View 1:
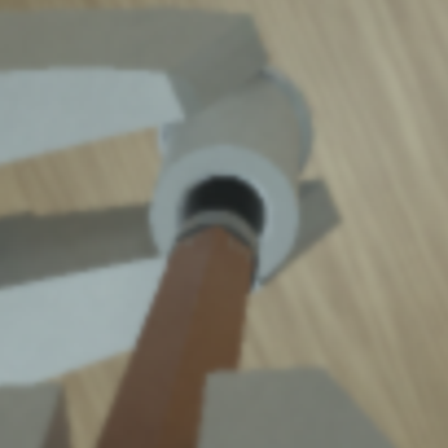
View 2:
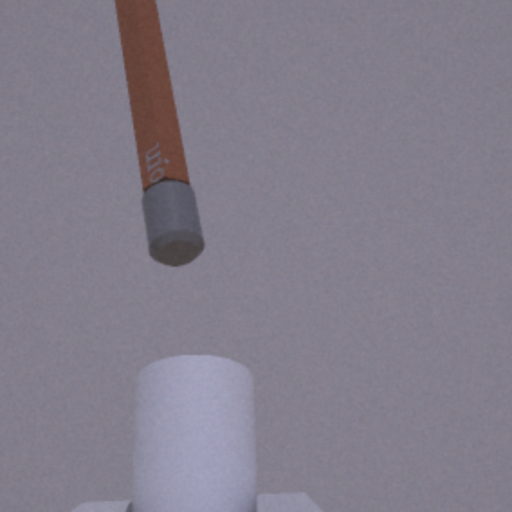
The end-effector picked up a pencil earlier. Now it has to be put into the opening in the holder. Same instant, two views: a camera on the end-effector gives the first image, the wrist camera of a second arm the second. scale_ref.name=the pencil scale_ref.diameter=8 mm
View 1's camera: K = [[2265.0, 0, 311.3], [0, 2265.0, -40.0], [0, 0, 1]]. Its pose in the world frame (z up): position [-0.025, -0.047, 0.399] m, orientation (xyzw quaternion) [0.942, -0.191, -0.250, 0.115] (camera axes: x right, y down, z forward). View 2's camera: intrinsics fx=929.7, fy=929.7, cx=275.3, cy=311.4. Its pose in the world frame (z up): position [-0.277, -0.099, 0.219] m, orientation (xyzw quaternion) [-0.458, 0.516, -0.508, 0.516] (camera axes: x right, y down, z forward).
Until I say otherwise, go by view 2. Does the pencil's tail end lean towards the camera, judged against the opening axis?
no
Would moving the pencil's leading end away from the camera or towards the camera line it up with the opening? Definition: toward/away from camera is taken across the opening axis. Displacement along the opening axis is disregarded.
towards
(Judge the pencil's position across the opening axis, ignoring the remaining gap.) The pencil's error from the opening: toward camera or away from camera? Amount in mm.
Away from camera, 1.5 mm.
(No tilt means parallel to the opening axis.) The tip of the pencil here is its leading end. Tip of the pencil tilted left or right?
Right
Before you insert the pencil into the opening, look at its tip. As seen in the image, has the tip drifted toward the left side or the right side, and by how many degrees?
The right side, 8 degrees
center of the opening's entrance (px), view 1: (224,217)
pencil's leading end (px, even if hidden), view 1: (216,252)
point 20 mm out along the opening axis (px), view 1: (215,279)
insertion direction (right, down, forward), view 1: [0.00, -0.18, 0.98]
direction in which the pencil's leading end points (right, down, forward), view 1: [-0.01, -0.01, 1.00]
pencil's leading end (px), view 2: (177,253)
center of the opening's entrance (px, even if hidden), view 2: (195,381)
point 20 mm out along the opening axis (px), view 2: (195,251)
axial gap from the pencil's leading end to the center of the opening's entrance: 20.6 mm
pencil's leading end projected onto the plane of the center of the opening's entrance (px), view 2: (176,386)
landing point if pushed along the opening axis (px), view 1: (225,190)
